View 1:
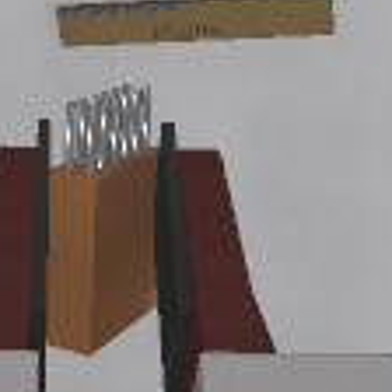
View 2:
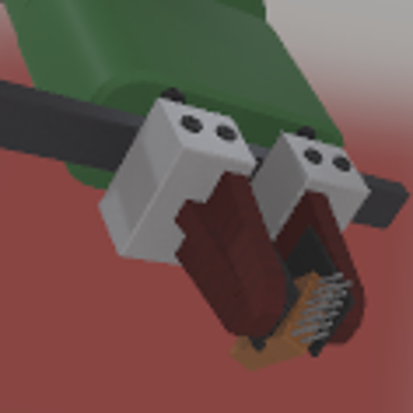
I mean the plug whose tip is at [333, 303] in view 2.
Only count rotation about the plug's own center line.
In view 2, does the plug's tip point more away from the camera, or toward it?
toward
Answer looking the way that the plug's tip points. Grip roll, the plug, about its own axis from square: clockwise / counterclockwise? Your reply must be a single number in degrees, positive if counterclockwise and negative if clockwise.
31
